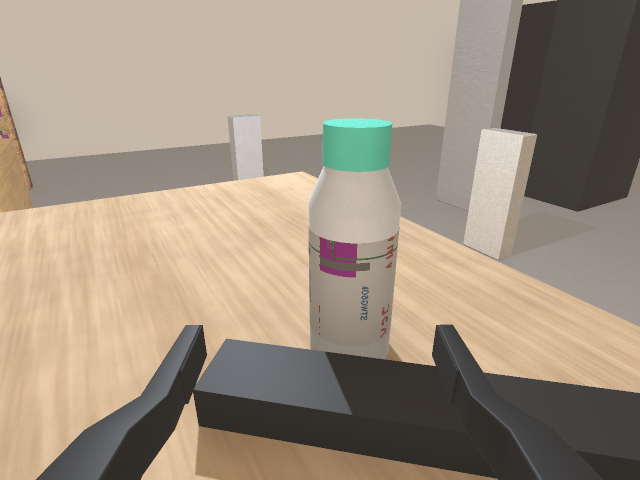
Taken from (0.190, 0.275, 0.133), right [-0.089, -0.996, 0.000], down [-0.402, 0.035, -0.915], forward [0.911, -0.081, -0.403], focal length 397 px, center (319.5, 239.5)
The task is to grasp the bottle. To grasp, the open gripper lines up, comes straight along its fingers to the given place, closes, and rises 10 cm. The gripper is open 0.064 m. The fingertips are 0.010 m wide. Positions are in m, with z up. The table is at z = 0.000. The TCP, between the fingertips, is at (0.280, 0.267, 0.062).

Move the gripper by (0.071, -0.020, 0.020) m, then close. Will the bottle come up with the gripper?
Yes.

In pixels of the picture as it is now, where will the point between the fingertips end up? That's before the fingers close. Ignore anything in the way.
(351, 193)

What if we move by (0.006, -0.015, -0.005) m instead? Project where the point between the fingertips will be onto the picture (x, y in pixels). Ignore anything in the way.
(368, 338)

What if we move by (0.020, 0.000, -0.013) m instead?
(314, 334)

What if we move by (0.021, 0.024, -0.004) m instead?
(241, 313)

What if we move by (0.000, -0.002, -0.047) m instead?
(325, 456)

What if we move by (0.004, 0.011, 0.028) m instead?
(274, 244)

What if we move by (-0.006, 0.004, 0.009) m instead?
(306, 327)

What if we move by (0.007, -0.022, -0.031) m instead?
(383, 399)
